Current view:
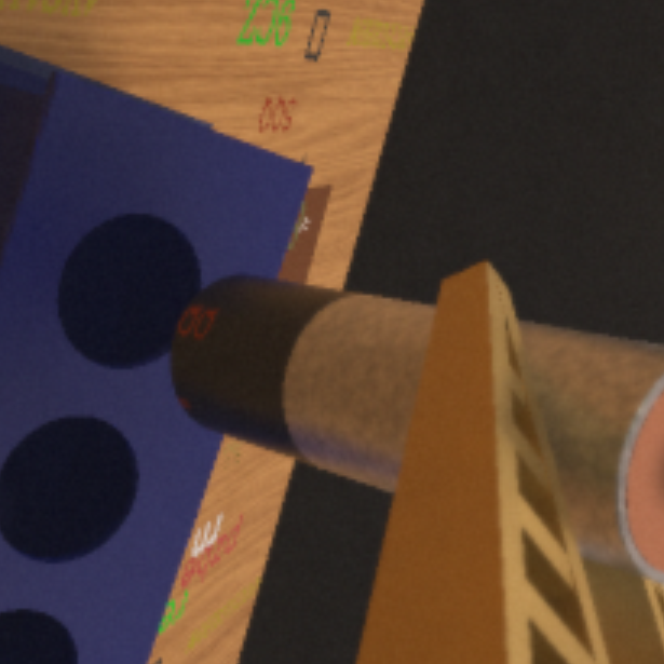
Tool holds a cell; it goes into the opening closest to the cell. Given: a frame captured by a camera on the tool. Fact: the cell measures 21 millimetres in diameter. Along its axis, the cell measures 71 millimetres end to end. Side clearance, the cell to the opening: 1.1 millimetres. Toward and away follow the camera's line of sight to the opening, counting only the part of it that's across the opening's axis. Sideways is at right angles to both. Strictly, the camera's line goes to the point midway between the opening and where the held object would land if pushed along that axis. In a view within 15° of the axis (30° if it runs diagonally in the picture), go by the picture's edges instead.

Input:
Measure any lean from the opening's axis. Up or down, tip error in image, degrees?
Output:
Down 8°
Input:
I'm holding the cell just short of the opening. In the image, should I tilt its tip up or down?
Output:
Up
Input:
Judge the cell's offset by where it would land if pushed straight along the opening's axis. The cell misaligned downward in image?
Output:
Yes
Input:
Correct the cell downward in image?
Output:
No
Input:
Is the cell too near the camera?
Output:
No
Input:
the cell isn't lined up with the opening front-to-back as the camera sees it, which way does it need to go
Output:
forward, toward the camera
